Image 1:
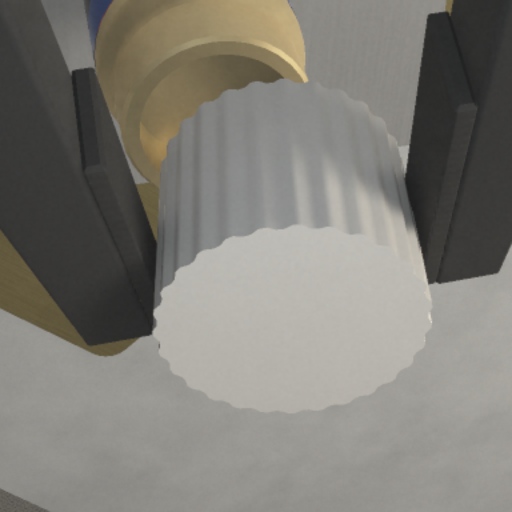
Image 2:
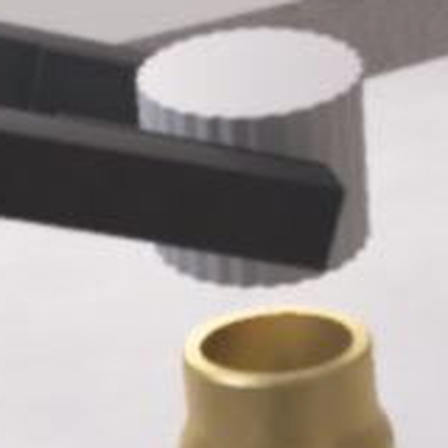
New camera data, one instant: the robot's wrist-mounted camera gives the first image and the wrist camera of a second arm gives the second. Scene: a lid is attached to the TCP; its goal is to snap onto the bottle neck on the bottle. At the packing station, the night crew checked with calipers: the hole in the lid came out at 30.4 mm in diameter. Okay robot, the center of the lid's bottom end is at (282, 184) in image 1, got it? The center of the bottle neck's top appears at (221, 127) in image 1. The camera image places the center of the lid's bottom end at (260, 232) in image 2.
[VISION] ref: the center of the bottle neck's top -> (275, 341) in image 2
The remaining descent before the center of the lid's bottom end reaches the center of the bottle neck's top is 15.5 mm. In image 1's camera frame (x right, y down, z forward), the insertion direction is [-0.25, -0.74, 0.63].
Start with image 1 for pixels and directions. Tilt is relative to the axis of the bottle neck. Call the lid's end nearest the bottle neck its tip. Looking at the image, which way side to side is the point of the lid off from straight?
Right

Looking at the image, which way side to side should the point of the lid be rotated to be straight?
Left
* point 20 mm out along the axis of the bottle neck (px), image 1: (246, 212)
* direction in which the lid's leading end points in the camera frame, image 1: [-0.08, -0.77, 0.64]
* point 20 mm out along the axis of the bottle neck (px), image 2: (263, 217)
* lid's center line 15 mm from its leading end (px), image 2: (254, 146)
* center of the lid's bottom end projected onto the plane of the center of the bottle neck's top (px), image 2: (270, 326)
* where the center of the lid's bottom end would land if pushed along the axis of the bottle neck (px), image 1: (260, 120)
